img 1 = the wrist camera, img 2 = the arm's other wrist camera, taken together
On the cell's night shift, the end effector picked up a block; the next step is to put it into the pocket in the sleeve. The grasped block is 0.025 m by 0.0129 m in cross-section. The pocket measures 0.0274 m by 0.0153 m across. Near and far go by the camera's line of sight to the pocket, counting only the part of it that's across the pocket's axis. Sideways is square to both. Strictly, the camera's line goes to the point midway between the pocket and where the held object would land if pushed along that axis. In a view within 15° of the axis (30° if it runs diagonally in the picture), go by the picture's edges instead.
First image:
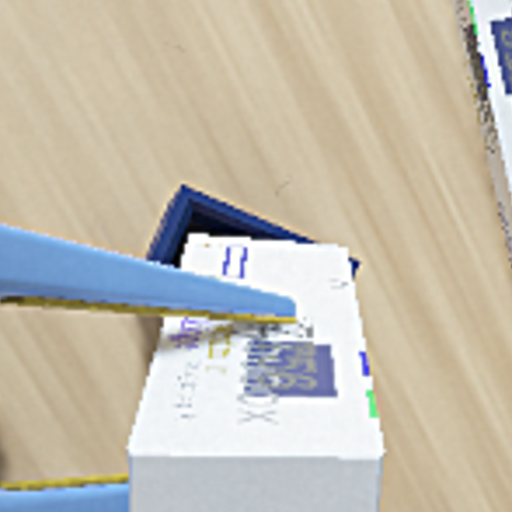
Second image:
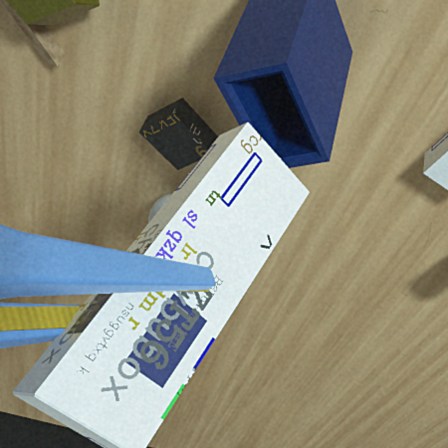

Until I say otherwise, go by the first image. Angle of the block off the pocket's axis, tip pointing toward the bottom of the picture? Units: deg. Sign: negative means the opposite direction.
-16

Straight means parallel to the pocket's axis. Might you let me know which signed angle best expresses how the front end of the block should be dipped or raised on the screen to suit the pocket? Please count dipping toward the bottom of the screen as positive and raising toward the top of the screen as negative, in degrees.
+16°

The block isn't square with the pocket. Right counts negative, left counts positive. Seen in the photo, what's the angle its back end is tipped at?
8°

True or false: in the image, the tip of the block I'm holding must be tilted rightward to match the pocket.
False

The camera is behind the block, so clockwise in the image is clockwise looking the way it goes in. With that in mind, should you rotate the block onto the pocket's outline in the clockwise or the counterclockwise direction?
Rotate it in the clockwise direction.

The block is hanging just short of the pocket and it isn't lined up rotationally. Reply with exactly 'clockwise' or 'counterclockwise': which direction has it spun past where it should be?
counterclockwise

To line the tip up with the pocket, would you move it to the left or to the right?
Left

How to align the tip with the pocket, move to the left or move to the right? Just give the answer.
Left
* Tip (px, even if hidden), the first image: (268, 276)
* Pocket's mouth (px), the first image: (252, 277)
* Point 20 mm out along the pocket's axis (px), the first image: (264, 280)
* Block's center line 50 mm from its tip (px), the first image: (264, 389)
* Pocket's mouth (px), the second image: (274, 122)
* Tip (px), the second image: (266, 163)
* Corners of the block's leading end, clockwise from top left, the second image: (222, 134), (248, 122), (308, 190), (281, 198)
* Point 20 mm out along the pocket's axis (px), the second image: (260, 166)
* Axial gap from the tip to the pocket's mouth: 17.9 mm
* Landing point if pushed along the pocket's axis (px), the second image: (278, 123)
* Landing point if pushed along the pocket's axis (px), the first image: (257, 274)
